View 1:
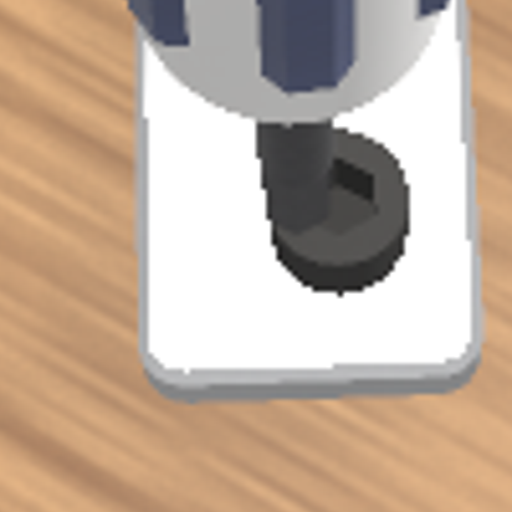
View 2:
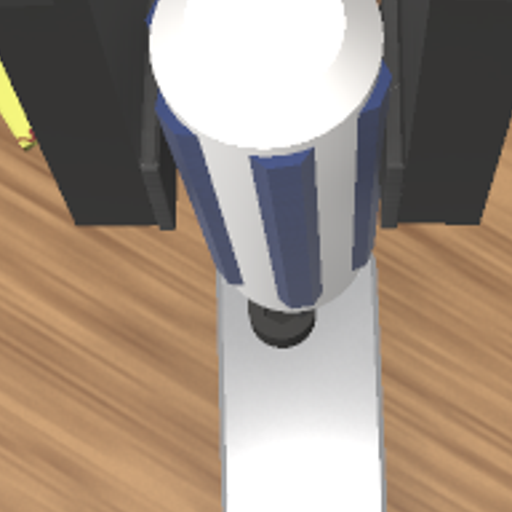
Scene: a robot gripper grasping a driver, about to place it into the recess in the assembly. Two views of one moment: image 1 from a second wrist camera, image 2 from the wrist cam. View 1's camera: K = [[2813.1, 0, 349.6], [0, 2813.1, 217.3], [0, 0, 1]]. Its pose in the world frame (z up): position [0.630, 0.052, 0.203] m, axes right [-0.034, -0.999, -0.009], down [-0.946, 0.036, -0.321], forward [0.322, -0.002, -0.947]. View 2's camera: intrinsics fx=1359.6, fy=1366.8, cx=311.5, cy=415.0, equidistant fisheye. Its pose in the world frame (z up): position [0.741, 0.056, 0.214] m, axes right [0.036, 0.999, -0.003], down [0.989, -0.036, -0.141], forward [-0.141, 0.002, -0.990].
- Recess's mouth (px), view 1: [337, 196]
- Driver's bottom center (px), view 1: [297, 202]
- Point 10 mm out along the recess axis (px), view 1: [335, 147]
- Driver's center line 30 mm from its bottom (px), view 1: [291, 32]
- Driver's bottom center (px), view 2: [300, 301]
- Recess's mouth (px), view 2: [281, 305]
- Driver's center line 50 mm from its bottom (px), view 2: [289, 212]
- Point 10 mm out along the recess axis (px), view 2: [279, 289]
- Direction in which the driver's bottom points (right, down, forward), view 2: [0.02, 0.12, 0.99]
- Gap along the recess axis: 0 mm
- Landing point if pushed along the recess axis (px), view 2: [300, 301]
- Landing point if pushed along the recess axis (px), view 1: [297, 203]

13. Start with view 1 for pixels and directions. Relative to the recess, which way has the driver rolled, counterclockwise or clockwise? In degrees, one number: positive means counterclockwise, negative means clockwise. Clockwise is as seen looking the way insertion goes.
-2

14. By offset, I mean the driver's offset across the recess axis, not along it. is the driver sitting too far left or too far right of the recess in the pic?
too far left

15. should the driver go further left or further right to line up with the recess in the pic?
further right
